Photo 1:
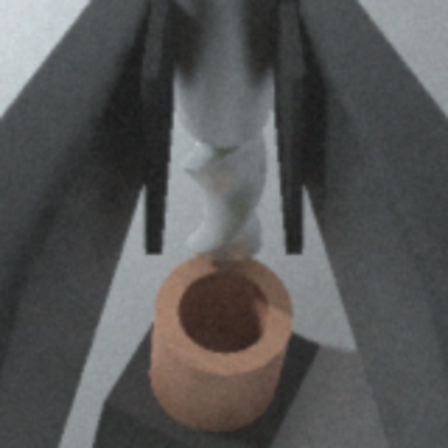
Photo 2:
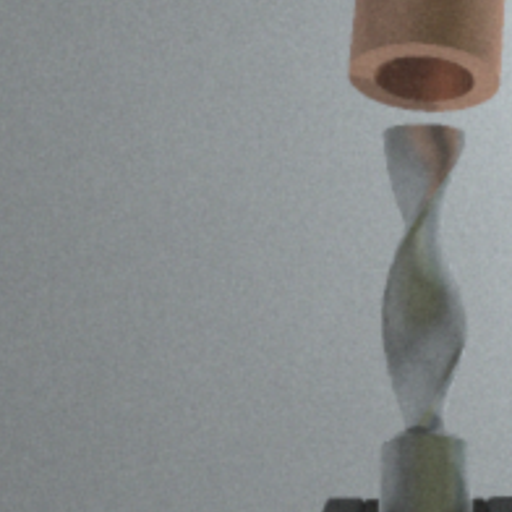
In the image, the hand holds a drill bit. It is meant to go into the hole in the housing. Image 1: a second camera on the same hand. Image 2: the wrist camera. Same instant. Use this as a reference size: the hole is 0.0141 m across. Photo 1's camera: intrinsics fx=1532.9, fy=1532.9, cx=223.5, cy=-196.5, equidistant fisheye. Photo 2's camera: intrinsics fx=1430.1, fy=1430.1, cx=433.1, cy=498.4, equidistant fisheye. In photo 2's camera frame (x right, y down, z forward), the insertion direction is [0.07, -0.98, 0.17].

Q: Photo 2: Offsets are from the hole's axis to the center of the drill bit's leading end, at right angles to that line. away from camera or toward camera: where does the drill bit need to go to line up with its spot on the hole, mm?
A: toward camera, 9.8 mm

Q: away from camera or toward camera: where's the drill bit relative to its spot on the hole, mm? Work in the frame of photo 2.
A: away from camera, 9.8 mm

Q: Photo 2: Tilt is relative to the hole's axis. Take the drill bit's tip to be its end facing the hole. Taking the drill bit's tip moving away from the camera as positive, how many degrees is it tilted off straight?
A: 7°

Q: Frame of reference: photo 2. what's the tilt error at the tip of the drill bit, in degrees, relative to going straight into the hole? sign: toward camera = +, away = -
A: -7°

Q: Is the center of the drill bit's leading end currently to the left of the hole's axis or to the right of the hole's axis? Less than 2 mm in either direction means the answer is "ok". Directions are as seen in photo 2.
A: ok

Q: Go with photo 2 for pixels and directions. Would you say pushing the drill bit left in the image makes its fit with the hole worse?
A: No

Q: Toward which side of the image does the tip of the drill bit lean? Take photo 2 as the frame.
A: Left

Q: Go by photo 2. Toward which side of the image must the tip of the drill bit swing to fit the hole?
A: Right
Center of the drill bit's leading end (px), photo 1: (224, 244)
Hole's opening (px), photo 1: (224, 312)
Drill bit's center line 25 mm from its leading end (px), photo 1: (224, 179)
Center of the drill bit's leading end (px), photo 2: (424, 133)
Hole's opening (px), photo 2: (424, 79)
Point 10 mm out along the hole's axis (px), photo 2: (419, 144)
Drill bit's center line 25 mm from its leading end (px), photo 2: (424, 289)
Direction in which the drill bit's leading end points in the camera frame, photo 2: [0.00, -0.96, 0.28]
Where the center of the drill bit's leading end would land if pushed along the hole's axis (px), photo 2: (426, 109)
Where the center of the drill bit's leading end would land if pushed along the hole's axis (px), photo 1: (222, 256)
